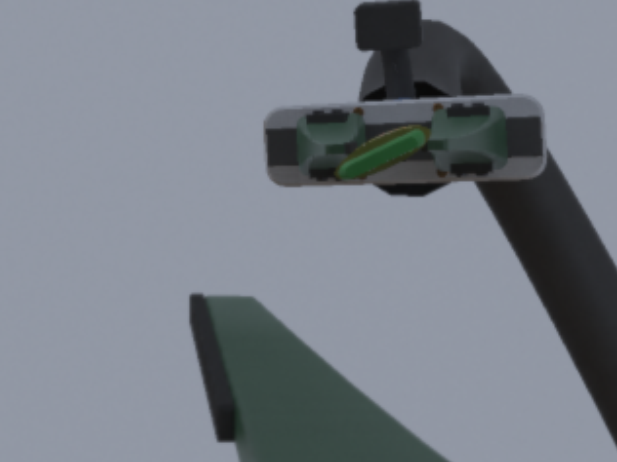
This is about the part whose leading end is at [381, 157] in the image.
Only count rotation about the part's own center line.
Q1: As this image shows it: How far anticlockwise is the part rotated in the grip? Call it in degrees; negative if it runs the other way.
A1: 23.6

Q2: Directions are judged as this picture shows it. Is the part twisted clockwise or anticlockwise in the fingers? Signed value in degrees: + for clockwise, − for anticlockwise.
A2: -23.6

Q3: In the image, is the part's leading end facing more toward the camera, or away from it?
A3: toward

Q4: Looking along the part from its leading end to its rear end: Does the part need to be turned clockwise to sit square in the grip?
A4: yes
